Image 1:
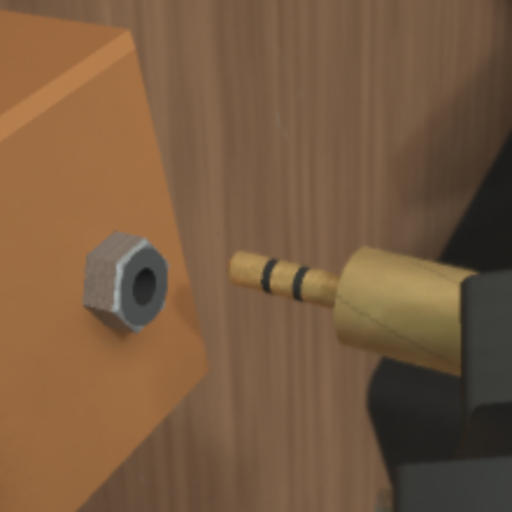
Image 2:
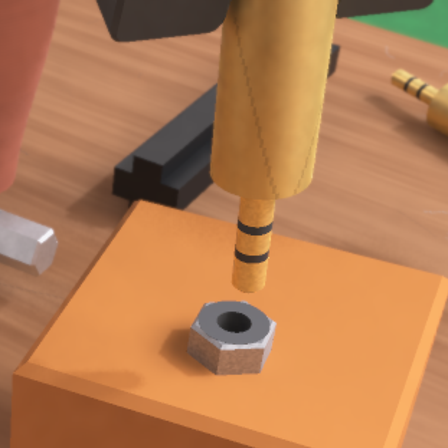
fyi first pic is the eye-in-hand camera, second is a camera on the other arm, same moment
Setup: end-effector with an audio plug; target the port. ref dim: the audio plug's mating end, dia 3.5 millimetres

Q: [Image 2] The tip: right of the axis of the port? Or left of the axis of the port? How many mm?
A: Right, 0.8 mm
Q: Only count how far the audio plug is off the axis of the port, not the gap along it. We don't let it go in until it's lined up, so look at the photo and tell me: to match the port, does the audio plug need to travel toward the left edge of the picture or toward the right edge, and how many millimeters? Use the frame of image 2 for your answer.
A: Toward the left edge, 0.8 mm
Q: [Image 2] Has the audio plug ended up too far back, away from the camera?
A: No
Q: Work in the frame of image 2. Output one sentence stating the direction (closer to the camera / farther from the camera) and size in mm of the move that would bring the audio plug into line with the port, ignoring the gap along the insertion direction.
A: Move it 4.6 mm farther from the camera.
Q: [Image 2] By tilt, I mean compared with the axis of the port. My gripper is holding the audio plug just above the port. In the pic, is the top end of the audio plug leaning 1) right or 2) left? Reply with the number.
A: 2
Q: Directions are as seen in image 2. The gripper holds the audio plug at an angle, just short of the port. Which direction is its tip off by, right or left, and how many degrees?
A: Right, 2.9 degrees
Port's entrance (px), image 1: [144, 286]
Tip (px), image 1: [233, 267]
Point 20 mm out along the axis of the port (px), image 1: [314, 325]
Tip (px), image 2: [247, 286]
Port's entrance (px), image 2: [234, 322]
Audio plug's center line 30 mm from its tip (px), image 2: [278, 21]
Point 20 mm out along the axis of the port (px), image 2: [260, 169]
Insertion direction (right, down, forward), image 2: [-0.01, 0.76, 0.65]
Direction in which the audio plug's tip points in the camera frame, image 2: [0.05, 0.76, 0.65]
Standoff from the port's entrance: 8.4 mm
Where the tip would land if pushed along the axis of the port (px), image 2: [236, 347]
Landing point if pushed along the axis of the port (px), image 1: [164, 252]
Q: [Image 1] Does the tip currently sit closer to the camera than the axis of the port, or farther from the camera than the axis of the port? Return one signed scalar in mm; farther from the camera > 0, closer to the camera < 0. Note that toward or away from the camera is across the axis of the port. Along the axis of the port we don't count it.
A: 2.4
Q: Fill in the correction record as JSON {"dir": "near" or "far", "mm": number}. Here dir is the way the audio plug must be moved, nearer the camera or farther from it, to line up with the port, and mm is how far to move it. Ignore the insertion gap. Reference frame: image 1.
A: {"dir": "near", "mm": 2.4}
